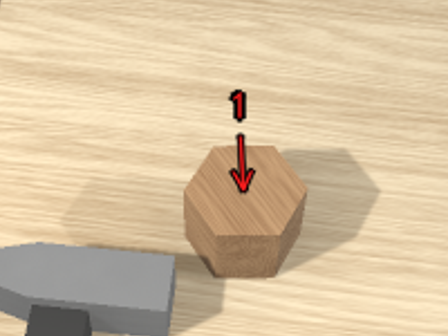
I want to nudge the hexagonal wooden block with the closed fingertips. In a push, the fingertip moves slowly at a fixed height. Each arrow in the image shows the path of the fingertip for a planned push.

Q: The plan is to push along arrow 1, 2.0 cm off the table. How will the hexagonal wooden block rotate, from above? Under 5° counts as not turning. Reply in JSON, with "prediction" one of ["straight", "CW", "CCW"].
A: {"prediction": "straight"}
